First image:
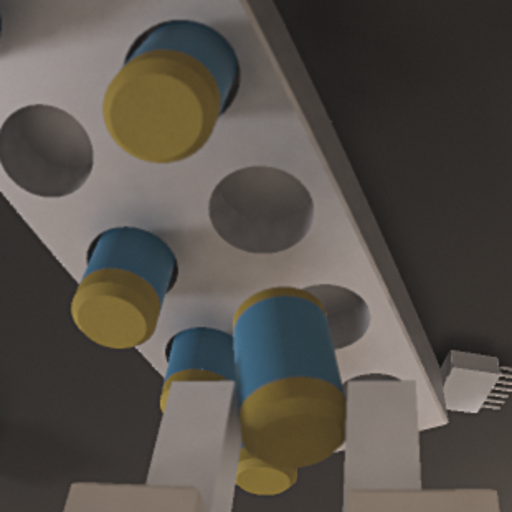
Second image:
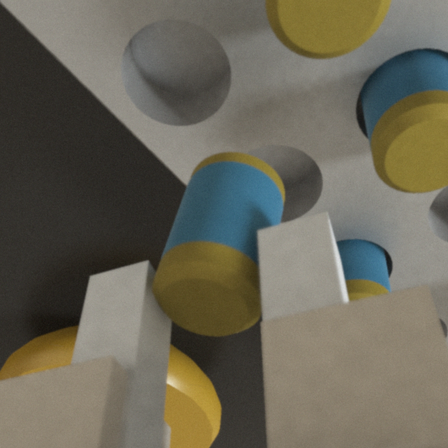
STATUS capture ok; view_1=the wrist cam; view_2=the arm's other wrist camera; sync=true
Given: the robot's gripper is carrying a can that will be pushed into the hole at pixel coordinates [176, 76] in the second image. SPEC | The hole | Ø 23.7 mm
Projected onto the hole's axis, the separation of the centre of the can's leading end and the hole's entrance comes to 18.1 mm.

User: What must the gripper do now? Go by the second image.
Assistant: Swing the can's back end 8° right and 4° towards the camera, pivoting on its leading end. Shift the can 16 mm left and 12 mm towards the camera. Then slide it straight in.
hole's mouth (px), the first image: (324, 319)
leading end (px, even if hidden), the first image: (279, 317)
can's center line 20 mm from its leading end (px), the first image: (289, 386)
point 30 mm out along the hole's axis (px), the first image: (324, 411)
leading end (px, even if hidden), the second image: (238, 186)
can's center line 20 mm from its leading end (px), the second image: (219, 254)
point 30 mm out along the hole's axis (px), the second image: (158, 158)
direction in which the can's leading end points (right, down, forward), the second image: [0.22, -0.78, 0.59]
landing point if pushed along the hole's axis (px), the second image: (241, 138)
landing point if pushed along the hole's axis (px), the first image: (283, 264)

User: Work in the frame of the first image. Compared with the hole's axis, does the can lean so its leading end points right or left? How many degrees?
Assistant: 9° left

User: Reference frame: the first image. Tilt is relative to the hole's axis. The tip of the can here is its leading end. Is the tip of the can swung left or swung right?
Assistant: It's swung left.

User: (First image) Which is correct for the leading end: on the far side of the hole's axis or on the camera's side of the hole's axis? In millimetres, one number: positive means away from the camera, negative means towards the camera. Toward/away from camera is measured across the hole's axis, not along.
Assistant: -17
